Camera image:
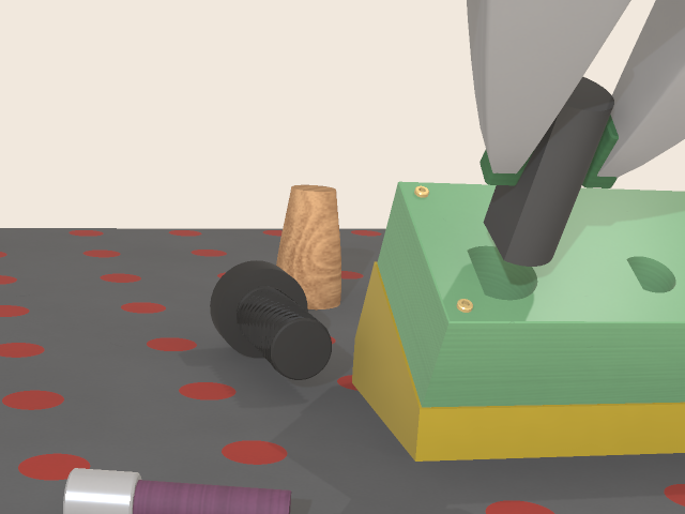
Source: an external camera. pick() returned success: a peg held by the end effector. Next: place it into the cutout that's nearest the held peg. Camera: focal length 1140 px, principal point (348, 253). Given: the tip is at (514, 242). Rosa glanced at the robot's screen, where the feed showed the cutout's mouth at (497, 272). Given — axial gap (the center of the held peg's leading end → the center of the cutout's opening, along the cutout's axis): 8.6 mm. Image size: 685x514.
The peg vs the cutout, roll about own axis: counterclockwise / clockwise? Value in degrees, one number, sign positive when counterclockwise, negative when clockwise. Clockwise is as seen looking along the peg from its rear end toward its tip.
+0.3
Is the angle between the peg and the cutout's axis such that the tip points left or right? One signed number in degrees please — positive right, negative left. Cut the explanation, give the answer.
-1.0
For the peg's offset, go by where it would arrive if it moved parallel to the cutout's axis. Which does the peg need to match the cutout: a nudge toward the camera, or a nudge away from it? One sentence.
It needs a nudge toward the camera.
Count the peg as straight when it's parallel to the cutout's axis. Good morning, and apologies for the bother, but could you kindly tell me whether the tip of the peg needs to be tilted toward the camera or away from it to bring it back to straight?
Away
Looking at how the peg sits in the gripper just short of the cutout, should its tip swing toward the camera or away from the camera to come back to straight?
Its tip should swing 6.4° away from the camera.
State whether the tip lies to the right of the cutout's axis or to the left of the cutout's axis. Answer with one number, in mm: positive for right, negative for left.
+2
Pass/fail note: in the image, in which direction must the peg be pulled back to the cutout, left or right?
Left
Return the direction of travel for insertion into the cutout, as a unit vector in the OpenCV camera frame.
[-0.18, 0.76, 0.63]
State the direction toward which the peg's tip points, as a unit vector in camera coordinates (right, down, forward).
[-0.23, 0.81, 0.54]
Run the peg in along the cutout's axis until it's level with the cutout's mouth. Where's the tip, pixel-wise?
(505, 267)
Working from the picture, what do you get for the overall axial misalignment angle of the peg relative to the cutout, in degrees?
6.5°
